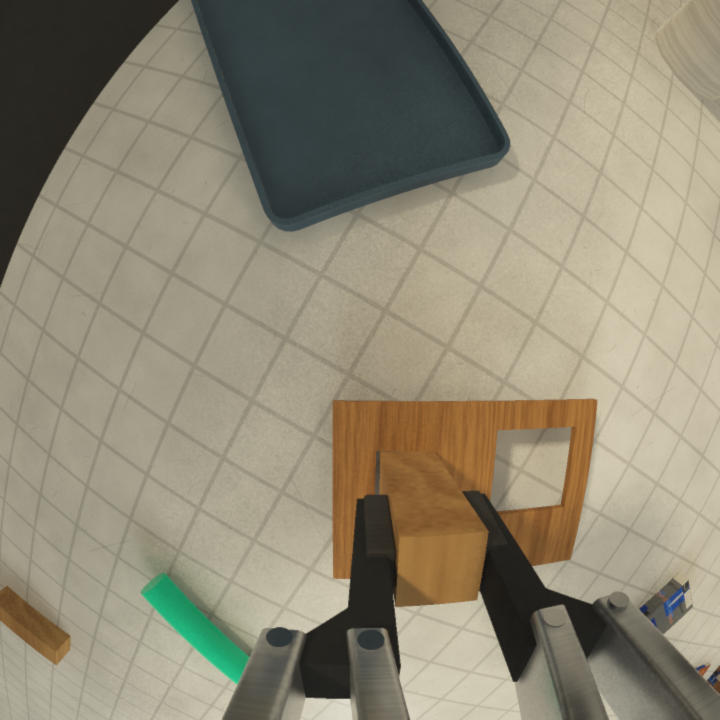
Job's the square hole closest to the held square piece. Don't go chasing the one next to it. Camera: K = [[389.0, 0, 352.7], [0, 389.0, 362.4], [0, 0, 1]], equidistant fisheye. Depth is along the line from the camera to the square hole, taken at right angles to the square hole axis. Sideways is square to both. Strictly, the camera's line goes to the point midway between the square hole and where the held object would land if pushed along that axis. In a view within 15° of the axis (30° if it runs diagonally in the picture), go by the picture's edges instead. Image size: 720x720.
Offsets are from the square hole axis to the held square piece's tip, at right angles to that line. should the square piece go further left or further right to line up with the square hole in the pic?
further left
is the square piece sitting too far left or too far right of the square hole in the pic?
too far right
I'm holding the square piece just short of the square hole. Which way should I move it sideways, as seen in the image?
Left.
